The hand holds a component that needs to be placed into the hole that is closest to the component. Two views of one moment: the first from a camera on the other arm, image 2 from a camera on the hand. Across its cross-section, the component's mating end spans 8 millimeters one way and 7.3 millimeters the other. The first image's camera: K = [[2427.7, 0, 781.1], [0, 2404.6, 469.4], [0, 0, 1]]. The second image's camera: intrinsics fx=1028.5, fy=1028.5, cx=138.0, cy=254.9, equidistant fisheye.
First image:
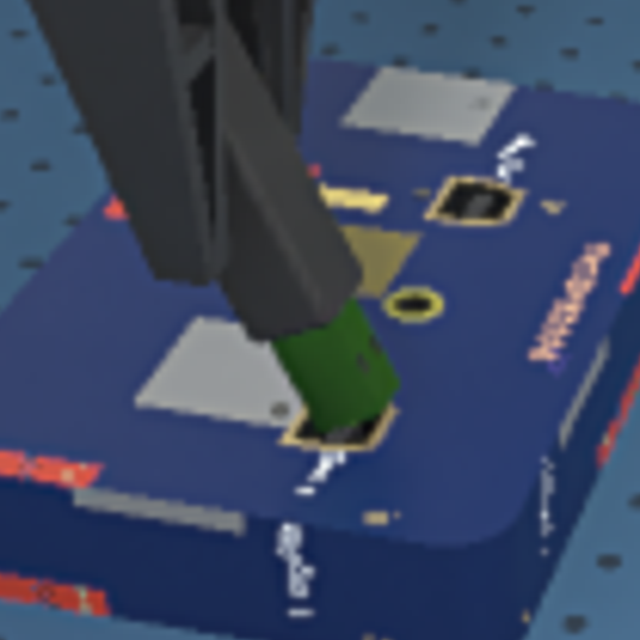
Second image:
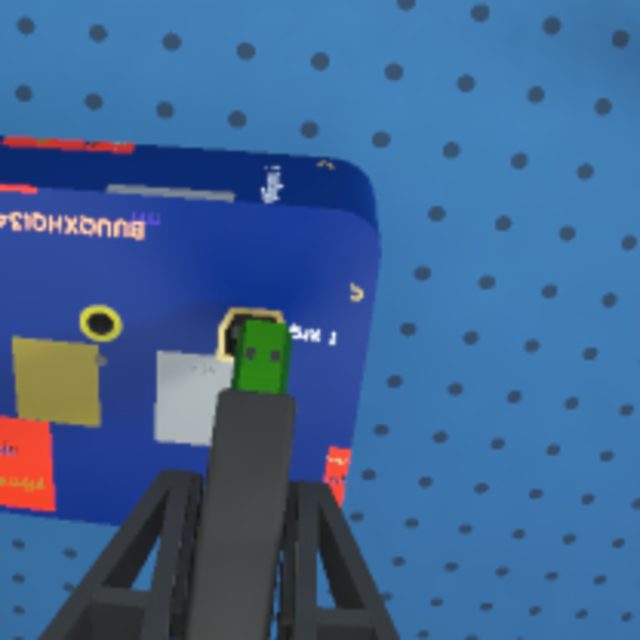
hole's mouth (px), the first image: (341, 421)
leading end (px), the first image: (363, 407)
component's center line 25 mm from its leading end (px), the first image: (249, 200)
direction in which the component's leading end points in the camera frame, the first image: [0.37, 0.81, 0.46]
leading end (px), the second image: (265, 333)
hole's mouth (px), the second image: (253, 336)
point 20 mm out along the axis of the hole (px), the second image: (245, 420)
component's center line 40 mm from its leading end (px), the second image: (231, 599)
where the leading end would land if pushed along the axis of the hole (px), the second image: (266, 319)
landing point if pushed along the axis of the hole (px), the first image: (366, 435)

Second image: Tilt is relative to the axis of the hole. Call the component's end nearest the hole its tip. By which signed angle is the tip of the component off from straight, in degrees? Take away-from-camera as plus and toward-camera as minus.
-25°

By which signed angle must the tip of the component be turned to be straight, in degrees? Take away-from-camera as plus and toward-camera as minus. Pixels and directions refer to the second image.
+25°

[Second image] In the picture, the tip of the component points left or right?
right

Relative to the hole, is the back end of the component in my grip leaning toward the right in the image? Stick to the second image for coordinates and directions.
No

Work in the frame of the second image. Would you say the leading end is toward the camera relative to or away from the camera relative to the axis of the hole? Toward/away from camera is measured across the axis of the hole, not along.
toward

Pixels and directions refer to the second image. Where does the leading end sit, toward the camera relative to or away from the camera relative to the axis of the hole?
toward

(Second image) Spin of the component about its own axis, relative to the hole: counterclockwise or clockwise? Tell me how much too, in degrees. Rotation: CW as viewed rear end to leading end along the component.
0 degrees

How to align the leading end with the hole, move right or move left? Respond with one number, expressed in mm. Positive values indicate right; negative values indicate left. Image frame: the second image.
-1.7

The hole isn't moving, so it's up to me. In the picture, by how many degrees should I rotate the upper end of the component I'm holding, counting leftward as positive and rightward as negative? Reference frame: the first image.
-22°

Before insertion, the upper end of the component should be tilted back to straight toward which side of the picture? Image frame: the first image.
Right

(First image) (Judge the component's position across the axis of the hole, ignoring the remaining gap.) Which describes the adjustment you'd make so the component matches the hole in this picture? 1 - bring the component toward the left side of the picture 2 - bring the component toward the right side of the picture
1

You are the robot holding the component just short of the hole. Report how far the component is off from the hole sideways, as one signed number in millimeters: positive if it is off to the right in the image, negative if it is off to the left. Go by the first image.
+2.3 mm
